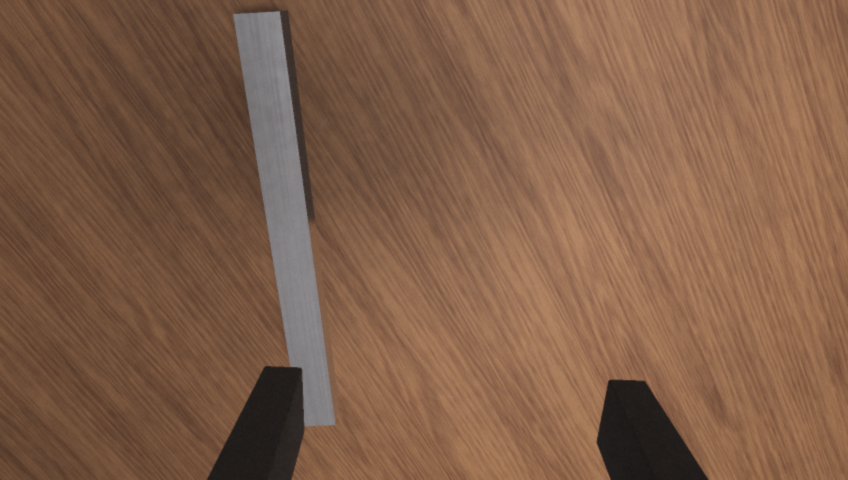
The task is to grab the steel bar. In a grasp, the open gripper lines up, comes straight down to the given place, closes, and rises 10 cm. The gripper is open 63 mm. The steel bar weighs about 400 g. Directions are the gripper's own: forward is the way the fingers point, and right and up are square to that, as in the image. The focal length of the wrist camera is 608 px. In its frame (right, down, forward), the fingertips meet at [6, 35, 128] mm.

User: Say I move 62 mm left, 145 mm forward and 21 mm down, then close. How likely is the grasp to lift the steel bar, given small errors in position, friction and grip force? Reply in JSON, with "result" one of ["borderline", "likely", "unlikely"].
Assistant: {"result": "likely"}

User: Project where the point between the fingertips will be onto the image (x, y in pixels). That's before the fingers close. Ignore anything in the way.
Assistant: [294, 231]

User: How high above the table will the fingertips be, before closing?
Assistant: 10 mm

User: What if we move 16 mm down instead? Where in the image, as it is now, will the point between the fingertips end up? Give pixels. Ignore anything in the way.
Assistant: [448, 467]

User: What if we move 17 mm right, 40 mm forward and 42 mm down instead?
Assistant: [496, 439]
